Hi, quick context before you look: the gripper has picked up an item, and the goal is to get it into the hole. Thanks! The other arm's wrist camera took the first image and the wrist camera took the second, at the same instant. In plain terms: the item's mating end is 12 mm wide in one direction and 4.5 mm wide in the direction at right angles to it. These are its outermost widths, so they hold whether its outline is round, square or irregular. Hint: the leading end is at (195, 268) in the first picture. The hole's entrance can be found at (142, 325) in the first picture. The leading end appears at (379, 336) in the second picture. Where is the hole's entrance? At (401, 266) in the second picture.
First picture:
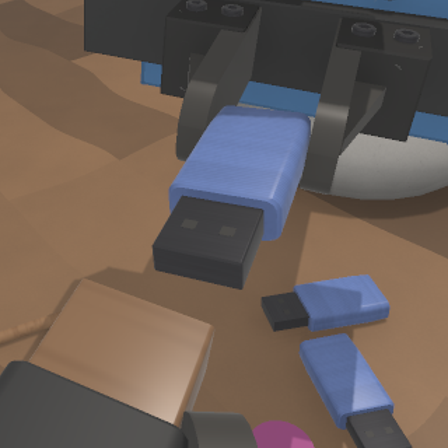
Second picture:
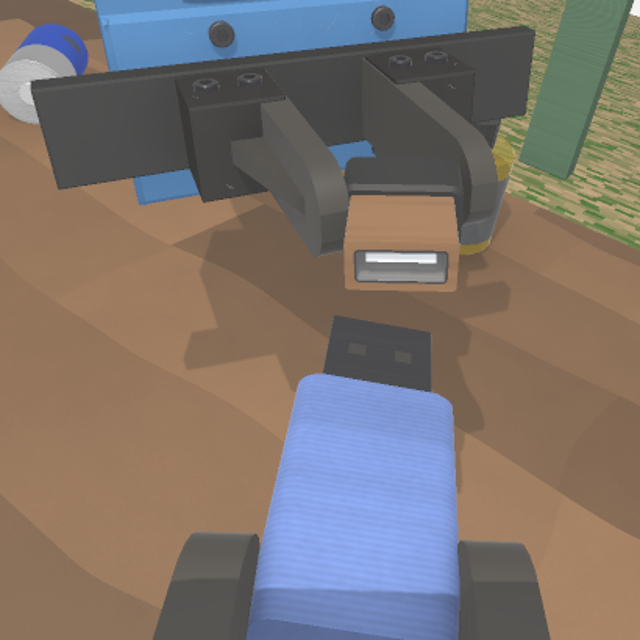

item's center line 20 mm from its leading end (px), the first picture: (236, 183)
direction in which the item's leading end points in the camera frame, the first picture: [-0.44, 0.48, -0.76]
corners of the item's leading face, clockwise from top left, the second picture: (333, 313), (431, 331), (423, 359), (328, 342)
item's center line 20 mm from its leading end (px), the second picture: (367, 466)
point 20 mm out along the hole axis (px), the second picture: (399, 366)
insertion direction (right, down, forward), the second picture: [0.02, -0.54, 0.84]
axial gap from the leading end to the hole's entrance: 13.1 mm
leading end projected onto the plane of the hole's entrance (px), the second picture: (382, 275)
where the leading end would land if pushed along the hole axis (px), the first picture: (162, 342)
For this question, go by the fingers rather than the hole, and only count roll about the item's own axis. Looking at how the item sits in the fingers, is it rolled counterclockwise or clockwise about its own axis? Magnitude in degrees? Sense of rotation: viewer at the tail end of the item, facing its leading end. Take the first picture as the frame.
8° clockwise
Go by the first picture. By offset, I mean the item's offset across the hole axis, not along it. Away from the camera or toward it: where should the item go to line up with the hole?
Toward it
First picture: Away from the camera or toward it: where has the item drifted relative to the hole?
Away from it
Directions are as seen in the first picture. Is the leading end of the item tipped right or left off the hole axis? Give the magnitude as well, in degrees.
1° left
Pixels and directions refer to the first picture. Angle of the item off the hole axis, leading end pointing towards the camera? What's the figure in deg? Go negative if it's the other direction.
-1
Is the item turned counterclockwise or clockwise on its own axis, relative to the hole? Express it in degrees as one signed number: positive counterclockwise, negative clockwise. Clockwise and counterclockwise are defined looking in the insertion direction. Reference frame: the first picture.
-10
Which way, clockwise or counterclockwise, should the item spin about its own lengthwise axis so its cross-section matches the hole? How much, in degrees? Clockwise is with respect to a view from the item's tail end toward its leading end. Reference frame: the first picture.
10° counterclockwise
